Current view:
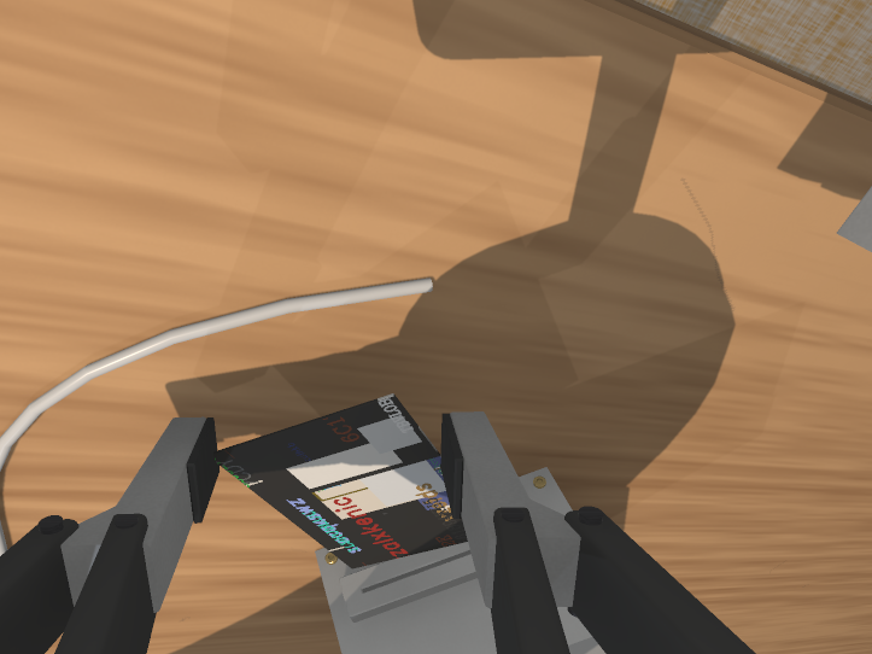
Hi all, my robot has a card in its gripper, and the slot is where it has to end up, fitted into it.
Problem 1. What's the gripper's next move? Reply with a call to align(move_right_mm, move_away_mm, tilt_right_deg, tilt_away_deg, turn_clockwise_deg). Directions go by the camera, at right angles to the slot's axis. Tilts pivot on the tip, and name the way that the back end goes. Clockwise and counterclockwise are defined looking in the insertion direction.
align(2.7, 0.1, 14, 1, -15)
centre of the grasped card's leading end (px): [423, 551]
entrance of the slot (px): [435, 563]
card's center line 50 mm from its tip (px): [358, 487]
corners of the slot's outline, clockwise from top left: [364, 587], [504, 536], [506, 539], [365, 591]
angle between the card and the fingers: 63°
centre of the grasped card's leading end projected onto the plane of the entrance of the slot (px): [427, 566]
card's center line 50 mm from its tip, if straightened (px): [398, 469]
